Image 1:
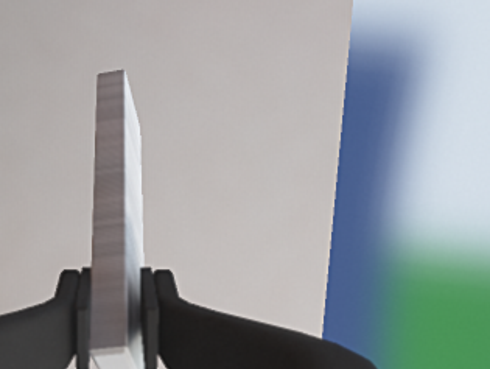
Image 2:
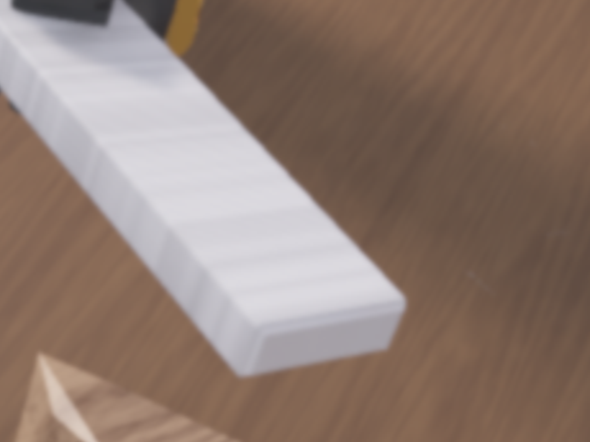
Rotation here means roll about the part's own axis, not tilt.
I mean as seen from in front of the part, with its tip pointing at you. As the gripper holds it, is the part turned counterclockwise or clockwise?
Clockwise
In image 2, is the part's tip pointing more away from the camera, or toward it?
Toward
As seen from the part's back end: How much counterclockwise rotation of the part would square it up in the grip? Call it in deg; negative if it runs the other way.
-12.3
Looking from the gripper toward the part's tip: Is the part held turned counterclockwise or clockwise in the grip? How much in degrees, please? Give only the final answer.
Counterclockwise, 12.3°
